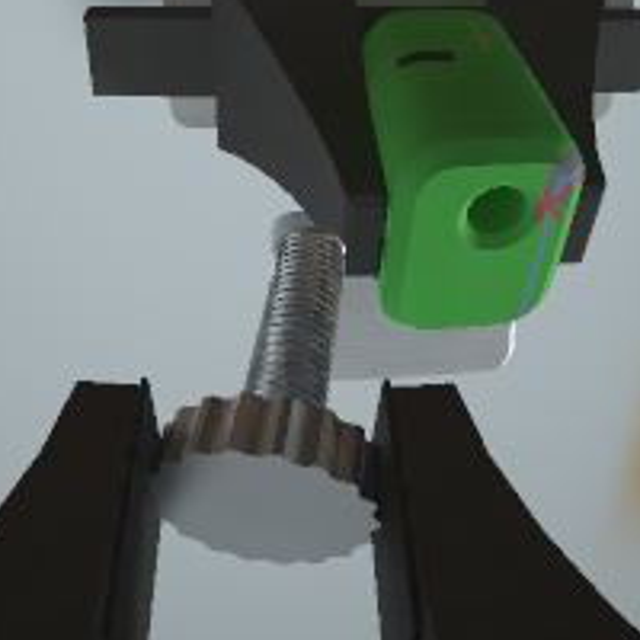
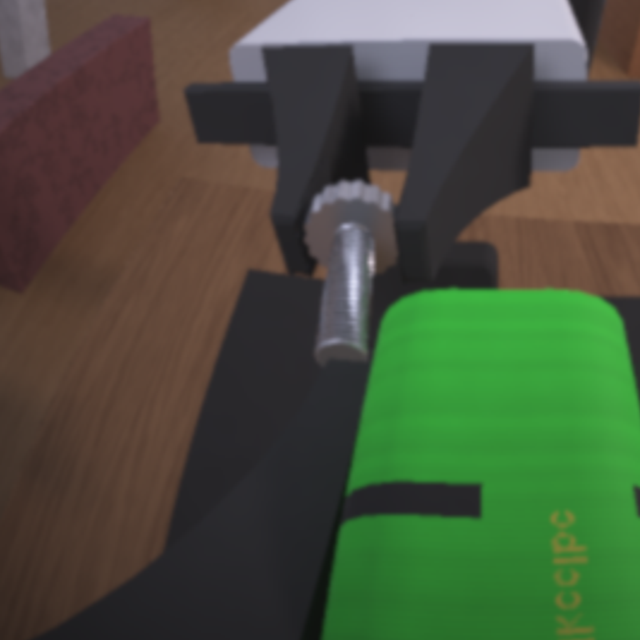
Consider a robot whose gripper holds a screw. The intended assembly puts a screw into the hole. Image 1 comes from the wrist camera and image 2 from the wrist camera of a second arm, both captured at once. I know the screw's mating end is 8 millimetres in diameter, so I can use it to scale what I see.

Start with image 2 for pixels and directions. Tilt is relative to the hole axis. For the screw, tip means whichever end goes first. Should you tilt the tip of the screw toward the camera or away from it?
away
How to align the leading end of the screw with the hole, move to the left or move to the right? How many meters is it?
right, 0.0237 m
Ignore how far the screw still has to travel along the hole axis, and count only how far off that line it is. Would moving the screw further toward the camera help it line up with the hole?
Yes
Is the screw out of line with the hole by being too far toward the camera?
No
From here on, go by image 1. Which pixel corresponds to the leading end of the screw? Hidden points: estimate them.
(313, 251)
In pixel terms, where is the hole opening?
(499, 218)
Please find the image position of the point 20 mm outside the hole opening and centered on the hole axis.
(542, 334)
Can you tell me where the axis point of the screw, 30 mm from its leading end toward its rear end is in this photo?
(270, 466)
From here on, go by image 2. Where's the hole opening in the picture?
(510, 399)
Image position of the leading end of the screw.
(341, 358)
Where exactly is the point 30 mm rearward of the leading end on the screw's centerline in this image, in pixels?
(354, 237)
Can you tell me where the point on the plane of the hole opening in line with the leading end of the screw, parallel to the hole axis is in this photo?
(331, 395)
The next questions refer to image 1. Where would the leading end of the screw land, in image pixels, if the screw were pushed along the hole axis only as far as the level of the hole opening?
(310, 214)
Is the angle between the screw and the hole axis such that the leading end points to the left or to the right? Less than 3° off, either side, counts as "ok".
right
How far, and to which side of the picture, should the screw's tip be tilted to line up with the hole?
8° to the left
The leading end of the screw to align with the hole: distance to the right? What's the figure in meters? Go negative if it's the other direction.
0.0230
